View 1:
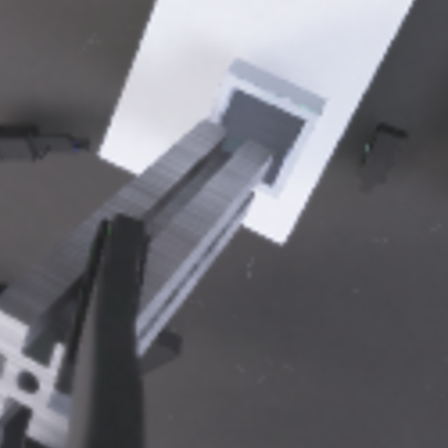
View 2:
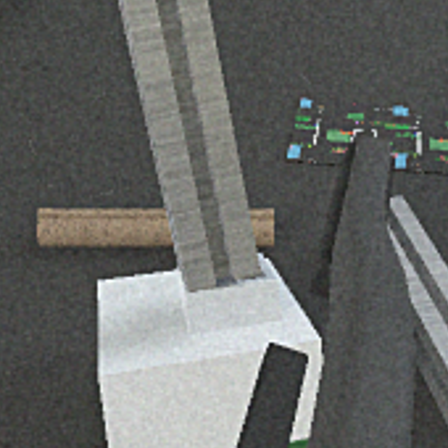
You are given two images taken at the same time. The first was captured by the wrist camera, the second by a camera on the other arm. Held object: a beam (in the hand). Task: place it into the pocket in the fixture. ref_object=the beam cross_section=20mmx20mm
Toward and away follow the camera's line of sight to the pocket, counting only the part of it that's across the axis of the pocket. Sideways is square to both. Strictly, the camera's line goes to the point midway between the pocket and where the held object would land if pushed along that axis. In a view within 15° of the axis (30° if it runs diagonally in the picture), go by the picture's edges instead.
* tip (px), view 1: (225, 168)
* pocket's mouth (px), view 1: (252, 137)
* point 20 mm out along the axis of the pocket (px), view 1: (238, 166)
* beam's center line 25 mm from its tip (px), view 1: (194, 202)
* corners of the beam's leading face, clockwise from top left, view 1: (204, 118), (274, 151), (246, 217), (178, 184)
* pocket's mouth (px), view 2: (225, 271)
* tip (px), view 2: (219, 272)
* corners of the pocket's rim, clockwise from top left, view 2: (187, 265), (254, 256), (266, 277), (194, 287)
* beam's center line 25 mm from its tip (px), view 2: (201, 188)
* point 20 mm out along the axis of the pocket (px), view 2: (219, 205)
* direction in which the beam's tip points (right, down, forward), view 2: [0.15, 0.95, 0.29]
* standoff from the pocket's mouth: 3.1 mm
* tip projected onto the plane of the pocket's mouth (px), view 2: (220, 282)
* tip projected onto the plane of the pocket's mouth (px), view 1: (227, 164)
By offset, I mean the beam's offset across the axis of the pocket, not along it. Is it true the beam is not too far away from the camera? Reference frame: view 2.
Yes
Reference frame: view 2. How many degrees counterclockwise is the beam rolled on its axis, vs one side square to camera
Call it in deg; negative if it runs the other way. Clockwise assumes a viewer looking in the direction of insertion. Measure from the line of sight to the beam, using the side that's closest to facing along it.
+6.5
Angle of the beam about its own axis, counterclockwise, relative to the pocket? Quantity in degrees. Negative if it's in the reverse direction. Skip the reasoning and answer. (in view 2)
+2.5
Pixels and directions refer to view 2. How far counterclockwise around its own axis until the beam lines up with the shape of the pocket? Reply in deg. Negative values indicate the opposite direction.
-2.5
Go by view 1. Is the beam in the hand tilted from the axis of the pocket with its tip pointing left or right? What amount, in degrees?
6.2° right
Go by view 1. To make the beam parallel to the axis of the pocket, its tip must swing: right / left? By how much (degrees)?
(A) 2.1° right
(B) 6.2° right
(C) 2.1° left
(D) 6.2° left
D
